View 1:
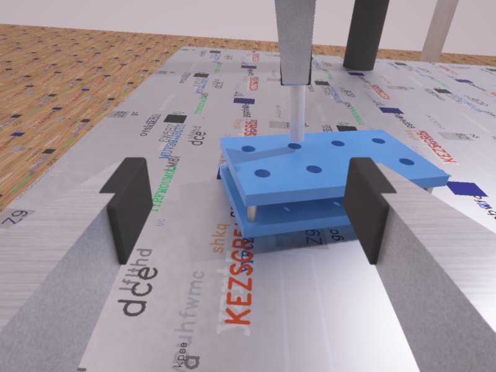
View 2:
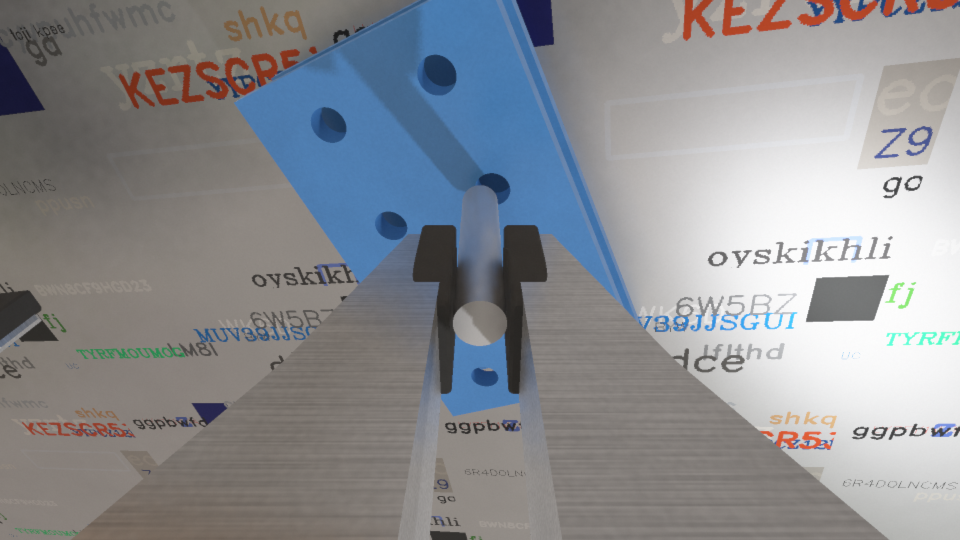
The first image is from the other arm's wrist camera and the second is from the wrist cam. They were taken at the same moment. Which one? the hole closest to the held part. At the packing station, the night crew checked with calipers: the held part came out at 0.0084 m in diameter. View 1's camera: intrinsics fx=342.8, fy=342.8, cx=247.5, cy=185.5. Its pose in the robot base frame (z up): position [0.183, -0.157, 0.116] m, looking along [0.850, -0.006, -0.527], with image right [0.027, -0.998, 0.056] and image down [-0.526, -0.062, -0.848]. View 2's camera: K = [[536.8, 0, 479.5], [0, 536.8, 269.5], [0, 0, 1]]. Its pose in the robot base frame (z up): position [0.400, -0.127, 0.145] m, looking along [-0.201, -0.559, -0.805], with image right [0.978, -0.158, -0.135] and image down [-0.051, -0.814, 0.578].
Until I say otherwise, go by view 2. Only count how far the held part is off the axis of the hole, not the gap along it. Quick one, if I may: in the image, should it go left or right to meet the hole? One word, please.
right
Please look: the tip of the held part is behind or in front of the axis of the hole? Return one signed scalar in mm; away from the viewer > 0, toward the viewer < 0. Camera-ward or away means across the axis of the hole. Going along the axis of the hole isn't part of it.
1
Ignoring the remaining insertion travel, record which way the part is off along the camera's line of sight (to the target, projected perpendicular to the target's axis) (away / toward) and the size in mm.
Away, 1 mm
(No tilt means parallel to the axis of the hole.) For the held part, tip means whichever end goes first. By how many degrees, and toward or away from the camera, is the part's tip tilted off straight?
9 degrees, away from the camera.
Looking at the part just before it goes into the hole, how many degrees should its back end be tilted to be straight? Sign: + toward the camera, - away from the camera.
-9°
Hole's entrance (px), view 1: (294, 146)
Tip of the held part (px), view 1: (296, 140)
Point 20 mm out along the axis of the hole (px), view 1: (298, 115)
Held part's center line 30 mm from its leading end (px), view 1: (297, 89)
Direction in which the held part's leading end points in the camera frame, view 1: [0.04, 0.92, 0.39]
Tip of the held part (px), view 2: (480, 201)
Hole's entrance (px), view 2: (492, 189)
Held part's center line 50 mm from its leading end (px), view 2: (480, 317)
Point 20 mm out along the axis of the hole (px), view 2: (481, 231)
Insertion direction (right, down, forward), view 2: [0.14, -0.58, 0.80]
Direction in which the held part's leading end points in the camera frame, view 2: [0.00, -0.48, 0.88]
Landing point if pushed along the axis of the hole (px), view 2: (482, 192)
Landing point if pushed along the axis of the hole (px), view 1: (295, 147)
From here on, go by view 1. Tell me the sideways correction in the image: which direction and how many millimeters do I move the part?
Left, 1 mm
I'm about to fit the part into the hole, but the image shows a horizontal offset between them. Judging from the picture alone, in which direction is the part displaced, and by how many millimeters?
Right, 1 mm.
